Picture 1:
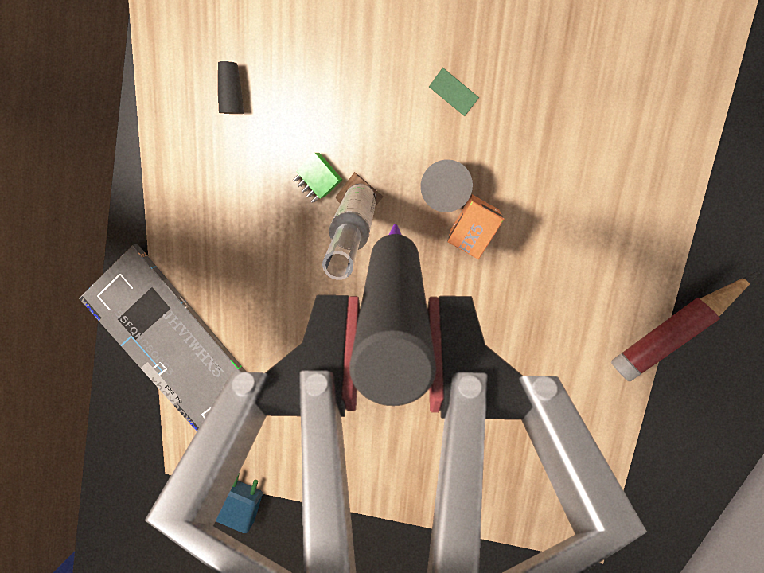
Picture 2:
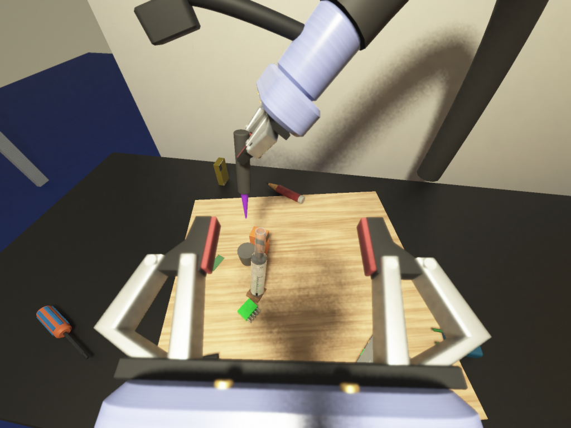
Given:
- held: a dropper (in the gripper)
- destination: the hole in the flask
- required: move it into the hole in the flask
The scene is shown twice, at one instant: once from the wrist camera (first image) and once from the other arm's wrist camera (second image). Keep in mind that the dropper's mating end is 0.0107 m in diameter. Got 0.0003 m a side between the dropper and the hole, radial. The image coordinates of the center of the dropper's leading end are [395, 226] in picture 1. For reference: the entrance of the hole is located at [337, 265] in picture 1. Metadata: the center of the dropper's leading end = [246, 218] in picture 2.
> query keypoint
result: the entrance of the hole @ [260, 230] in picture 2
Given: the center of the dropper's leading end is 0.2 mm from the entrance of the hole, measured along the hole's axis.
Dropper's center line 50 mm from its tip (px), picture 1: [394, 260]
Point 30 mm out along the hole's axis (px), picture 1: [328, 291]
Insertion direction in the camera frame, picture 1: [0.03, -0.39, 0.92]
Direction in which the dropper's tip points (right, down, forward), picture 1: [0.03, -0.35, 0.94]
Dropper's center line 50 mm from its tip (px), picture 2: [244, 188]
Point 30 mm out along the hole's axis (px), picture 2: [261, 213]
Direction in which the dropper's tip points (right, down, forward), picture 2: [-0.06, 0.77, 0.63]
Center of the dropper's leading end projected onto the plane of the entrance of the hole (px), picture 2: [246, 218]
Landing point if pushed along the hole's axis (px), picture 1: [395, 226]

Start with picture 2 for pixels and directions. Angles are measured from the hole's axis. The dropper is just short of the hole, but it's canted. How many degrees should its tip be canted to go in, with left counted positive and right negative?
+3°

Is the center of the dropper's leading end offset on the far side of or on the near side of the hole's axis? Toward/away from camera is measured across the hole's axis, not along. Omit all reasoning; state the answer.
Far side

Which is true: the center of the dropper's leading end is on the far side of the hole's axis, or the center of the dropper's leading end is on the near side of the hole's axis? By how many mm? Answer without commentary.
Far side, 24.9 mm

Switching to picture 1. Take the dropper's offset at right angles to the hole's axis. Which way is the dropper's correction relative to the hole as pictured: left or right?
Left

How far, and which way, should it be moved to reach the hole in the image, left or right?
21.8 mm left
